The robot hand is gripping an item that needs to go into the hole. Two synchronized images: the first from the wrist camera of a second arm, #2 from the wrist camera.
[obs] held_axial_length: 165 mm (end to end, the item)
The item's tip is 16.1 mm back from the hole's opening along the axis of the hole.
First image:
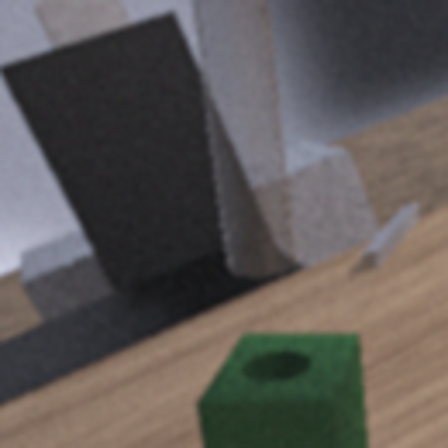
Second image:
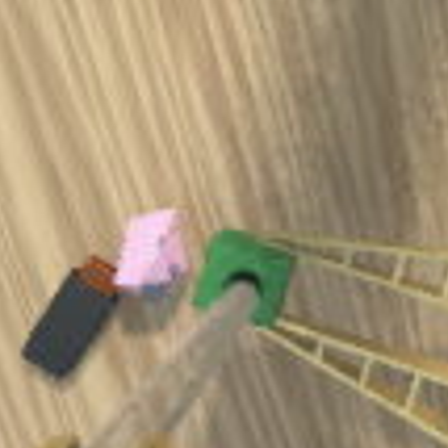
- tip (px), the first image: [263, 265]
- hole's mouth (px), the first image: [277, 365]
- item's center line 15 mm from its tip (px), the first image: [249, 156]
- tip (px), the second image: [241, 299]
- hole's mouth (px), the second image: [243, 288]
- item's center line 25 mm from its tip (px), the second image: [226, 317]
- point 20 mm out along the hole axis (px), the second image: [233, 301]
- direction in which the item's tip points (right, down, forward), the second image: [0.01, -0.11, 0.99]
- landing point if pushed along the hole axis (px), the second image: [248, 289]
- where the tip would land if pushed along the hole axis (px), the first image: [276, 370]
